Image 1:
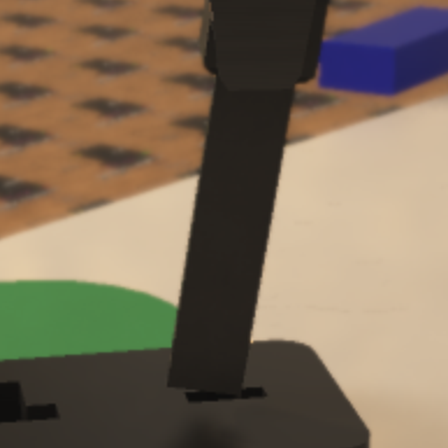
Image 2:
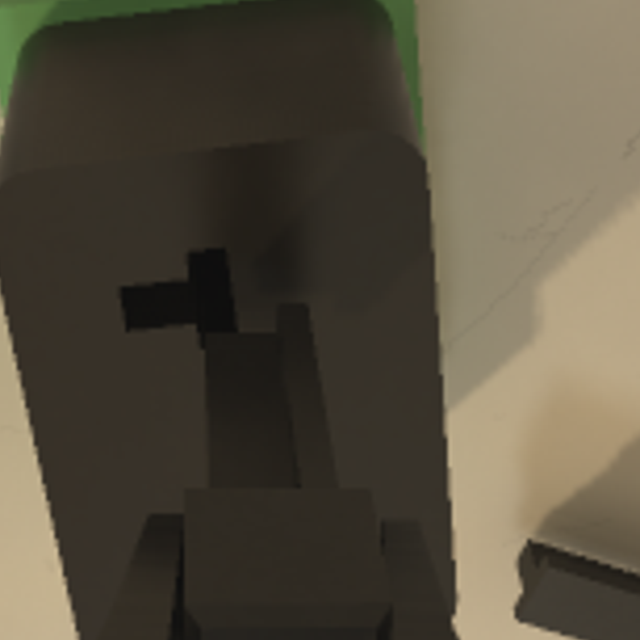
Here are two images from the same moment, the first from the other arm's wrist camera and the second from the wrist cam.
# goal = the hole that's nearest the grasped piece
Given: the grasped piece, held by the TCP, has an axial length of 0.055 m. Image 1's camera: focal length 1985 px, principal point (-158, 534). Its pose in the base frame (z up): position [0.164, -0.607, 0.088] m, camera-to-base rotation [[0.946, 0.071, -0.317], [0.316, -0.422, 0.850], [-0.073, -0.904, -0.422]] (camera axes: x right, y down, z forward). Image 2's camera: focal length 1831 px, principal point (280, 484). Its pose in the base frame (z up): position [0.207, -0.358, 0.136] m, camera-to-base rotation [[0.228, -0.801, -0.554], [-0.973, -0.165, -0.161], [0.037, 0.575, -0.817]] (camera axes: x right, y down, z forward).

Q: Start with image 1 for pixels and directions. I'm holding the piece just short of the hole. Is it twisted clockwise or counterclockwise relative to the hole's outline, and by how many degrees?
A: Clockwise, 7 degrees.
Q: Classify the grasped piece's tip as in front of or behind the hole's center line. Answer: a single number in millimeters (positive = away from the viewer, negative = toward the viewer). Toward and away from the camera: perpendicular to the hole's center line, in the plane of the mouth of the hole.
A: -7
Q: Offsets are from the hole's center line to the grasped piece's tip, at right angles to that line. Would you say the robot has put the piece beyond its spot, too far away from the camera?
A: No
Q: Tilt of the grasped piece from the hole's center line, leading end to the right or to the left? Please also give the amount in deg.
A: Left, 9°
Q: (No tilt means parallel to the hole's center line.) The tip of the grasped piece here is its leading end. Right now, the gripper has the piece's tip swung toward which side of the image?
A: Left
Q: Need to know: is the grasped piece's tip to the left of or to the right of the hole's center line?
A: Left
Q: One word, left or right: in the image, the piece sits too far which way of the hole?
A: left
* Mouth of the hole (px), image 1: (221, 385)
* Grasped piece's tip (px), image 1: (202, 377)
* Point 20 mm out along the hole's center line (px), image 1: (222, 230)
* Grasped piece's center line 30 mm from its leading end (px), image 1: (242, 134)
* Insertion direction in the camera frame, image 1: [0.07, 0.90, 0.42]
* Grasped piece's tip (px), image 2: (255, 352)
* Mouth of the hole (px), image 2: (177, 303)
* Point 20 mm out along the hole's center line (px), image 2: (175, 430)
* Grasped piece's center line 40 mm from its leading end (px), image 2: (277, 581)
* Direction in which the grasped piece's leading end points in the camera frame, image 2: [-0.05, -0.45, 0.89]
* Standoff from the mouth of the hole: 4 mm
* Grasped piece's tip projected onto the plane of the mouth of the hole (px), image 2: (254, 330)
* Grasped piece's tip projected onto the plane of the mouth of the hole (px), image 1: (201, 406)
